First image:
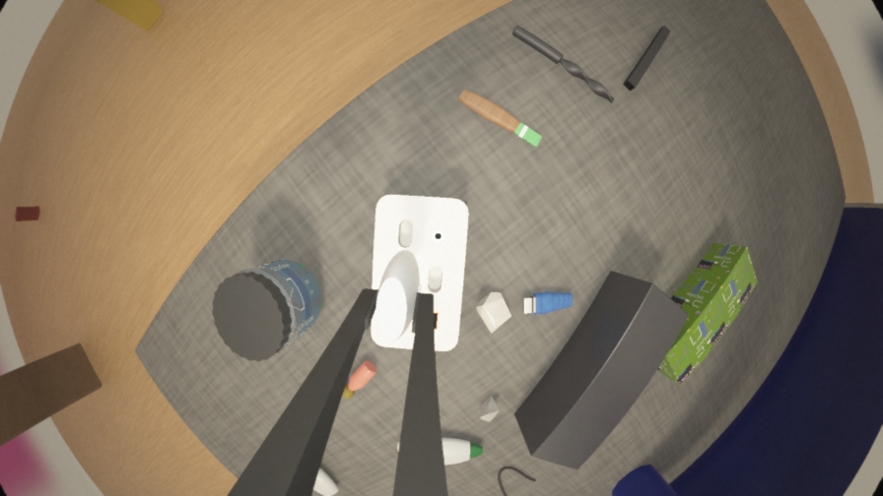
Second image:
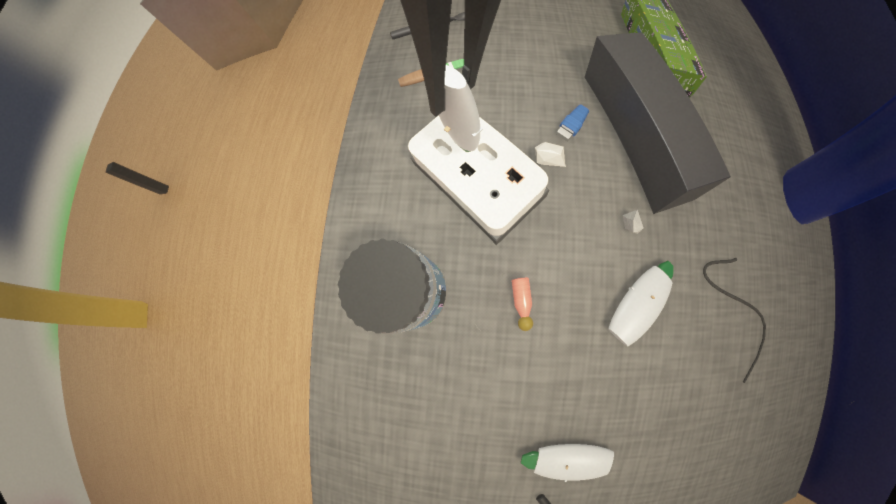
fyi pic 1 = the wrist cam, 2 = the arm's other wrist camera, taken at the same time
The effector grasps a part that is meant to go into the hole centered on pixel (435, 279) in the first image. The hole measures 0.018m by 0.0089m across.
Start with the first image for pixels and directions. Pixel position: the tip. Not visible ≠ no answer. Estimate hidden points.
(409, 272)
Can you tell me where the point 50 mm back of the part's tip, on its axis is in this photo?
(400, 291)
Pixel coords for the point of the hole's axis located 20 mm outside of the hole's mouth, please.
(435, 286)
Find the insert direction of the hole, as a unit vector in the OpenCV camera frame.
[-0.01, -0.09, 1.00]
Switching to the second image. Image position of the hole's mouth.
(487, 151)
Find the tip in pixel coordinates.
(464, 148)
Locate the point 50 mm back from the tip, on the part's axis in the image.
(455, 107)
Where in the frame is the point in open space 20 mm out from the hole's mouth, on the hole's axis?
(486, 138)
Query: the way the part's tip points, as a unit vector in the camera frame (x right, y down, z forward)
[0.16, 0.17, 0.97]
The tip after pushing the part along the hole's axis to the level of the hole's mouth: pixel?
(467, 159)
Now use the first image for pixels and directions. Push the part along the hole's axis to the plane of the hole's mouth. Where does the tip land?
(411, 268)
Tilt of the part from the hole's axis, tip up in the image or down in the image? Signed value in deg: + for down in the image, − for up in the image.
0
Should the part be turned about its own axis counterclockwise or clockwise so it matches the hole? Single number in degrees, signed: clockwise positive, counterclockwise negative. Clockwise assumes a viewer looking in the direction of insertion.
0
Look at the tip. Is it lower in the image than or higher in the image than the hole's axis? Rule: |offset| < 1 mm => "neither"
Higher
